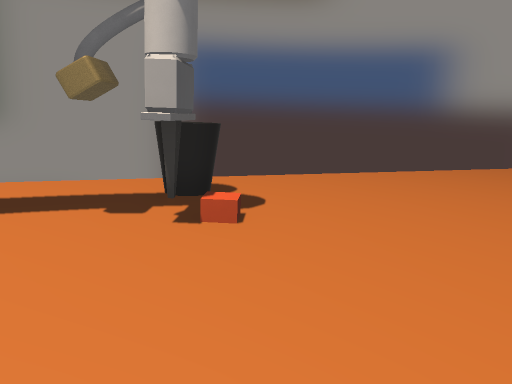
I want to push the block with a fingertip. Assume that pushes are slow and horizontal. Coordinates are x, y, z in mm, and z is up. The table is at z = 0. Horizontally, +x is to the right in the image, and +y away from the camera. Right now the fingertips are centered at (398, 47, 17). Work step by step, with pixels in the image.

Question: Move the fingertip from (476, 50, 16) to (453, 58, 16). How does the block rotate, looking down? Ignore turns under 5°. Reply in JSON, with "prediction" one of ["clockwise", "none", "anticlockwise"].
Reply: Center of mass: (221, 206)
Path: (256, 201) to (232, 198)
Looking along the push, its line passes 16 mm right of the center of mass.
Pushing on the right turns it counterclockwise.
Answer: {"prediction": "anticlockwise"}
